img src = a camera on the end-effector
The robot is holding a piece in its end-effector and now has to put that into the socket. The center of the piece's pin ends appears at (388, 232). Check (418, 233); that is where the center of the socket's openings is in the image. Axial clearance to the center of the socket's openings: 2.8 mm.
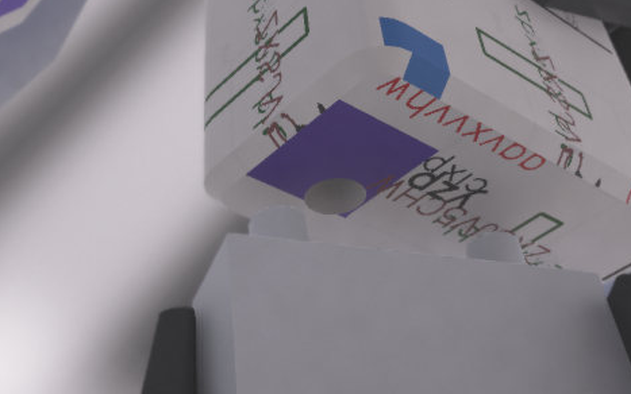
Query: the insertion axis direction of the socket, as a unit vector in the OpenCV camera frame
[-0.06, -0.67, 0.74]

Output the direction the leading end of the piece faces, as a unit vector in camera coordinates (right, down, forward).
[-0.10, -0.66, 0.74]

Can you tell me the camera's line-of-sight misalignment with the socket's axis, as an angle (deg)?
58°

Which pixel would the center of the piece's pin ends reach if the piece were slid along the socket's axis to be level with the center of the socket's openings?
(385, 212)

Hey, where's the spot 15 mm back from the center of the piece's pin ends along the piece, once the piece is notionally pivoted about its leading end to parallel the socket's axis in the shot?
(407, 350)

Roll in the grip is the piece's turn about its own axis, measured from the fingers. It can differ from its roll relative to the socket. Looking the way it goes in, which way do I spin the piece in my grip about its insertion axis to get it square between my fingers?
Counterclockwise

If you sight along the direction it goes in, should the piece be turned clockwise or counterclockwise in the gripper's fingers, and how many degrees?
Counterclockwise, 19 degrees

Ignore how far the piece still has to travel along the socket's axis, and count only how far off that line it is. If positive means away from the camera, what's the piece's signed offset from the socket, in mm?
-6 mm

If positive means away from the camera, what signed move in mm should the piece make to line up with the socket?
+6 mm

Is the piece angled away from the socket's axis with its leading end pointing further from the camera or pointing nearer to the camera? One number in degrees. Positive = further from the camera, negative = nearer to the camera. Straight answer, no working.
0

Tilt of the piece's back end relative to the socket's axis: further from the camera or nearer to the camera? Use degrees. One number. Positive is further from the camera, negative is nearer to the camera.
0

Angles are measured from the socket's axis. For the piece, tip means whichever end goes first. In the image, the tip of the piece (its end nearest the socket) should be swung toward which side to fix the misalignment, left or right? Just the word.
right

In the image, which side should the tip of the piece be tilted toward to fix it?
Right

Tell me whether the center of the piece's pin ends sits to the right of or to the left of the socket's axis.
Left

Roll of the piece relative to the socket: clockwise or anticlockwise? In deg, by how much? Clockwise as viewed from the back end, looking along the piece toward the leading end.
Anticlockwise, 20°

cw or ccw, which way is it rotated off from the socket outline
ccw

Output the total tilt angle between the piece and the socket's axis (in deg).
2°
